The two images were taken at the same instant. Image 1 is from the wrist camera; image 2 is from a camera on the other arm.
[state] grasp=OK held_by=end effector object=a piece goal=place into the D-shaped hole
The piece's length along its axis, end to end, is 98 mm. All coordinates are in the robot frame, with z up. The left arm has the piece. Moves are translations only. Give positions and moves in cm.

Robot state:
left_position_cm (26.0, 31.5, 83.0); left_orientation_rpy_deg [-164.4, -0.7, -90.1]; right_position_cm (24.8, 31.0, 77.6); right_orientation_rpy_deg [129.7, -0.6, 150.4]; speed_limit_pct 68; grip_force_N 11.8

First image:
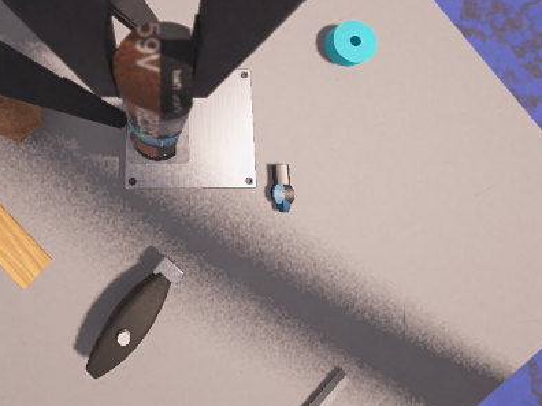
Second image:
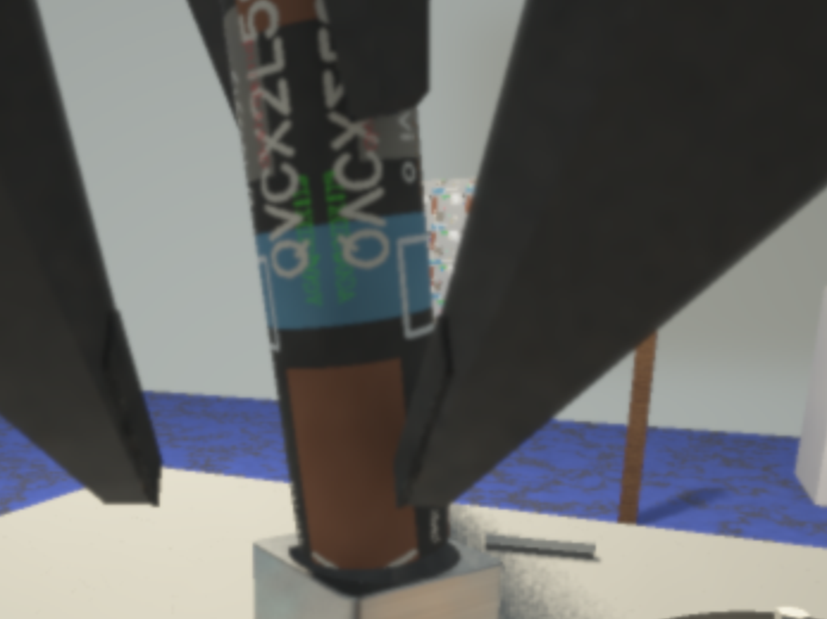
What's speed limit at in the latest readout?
68%
